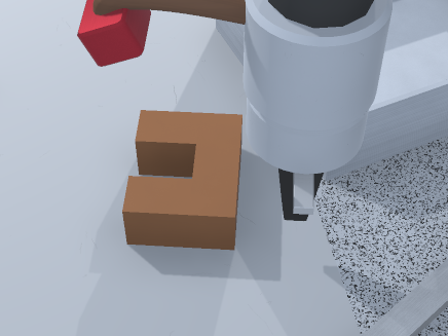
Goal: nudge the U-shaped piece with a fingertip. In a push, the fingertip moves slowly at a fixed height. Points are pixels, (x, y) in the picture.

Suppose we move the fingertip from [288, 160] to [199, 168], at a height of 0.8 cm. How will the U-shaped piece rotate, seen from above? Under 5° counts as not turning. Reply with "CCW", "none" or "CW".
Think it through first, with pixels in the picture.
In the picture, it goes mostly left.
The center of mass is at [191, 178]. Projected to the push's height, it's at [192, 187].
The push's line passes above the center of mass.
Pushing left, above the center of mass, turns it counterclockwise.
Answer: CCW
